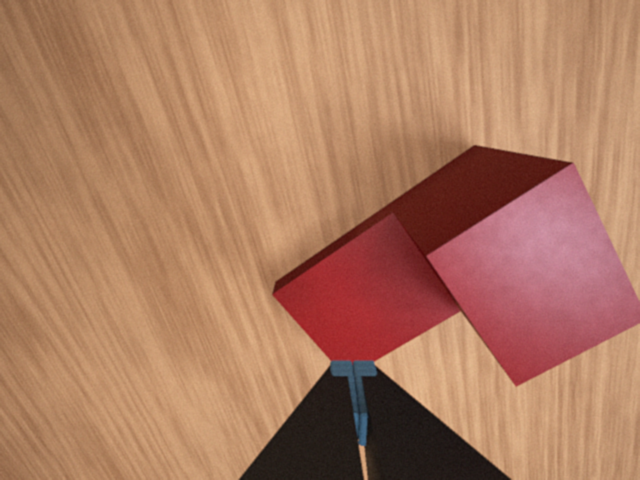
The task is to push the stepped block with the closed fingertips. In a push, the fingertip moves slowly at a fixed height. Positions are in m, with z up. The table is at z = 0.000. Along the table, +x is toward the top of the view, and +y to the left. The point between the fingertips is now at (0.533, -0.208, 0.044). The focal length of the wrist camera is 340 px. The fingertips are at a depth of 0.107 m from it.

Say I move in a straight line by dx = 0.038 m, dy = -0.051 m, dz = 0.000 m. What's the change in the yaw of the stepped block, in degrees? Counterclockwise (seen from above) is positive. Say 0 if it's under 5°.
0

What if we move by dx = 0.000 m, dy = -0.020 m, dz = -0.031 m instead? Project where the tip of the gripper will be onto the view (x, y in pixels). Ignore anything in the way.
(393, 319)

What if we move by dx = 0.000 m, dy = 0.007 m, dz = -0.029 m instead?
(326, 321)

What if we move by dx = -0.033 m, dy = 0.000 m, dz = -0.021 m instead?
(344, 402)

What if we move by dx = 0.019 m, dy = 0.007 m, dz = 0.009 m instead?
(332, 341)

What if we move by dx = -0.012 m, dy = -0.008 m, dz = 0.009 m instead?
(380, 428)

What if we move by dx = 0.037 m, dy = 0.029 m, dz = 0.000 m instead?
(250, 267)

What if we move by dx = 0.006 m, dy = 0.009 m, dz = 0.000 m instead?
(323, 359)
